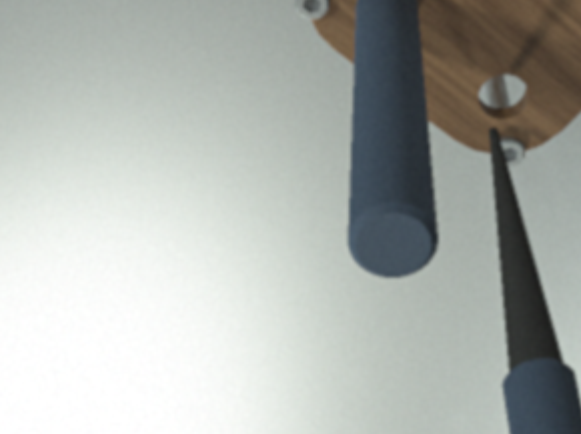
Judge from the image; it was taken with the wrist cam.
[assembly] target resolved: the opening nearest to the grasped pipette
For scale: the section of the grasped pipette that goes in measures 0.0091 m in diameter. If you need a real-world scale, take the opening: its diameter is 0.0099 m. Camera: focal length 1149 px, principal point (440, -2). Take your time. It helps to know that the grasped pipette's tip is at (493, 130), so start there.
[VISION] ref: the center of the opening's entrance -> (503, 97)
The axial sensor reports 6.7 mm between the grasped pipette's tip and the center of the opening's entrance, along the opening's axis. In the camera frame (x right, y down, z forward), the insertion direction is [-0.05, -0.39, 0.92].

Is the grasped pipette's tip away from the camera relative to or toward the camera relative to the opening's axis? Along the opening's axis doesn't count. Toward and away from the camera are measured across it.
away
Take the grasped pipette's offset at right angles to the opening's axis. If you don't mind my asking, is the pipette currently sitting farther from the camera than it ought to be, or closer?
farther
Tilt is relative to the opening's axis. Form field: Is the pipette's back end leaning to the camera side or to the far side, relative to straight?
The back end leans 17° to the far side.
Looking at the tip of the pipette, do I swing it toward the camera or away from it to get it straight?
Away
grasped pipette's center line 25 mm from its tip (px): (512, 234)
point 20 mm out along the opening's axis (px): (515, 148)
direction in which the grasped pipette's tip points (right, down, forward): [-0.10, -0.64, 0.76]
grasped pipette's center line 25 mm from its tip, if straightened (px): (507, 202)
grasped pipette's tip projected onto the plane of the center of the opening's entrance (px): (490, 113)
